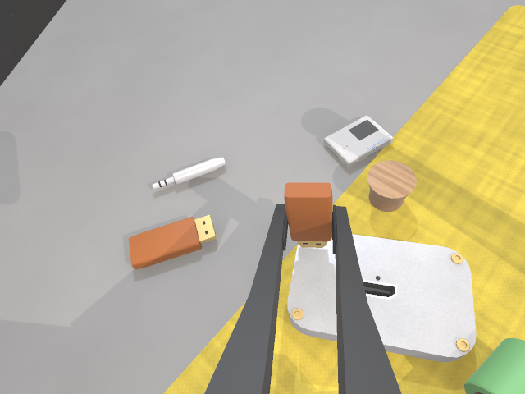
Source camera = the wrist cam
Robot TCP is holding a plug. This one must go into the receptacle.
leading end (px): (312, 243)
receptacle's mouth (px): (377, 289)
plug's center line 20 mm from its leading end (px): (310, 222)
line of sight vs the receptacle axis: 22 degrees
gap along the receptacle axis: 3 mm
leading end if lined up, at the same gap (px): (378, 287)
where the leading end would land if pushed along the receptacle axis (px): (312, 246)

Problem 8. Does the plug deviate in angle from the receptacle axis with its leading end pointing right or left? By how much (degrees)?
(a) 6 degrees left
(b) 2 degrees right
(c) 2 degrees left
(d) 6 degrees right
b

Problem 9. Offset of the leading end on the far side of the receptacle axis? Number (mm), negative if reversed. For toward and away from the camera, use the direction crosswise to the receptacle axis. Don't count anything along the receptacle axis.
+14

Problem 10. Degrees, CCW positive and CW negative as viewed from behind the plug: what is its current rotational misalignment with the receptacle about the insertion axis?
7°

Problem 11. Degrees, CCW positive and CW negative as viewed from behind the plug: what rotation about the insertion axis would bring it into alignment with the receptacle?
-7°
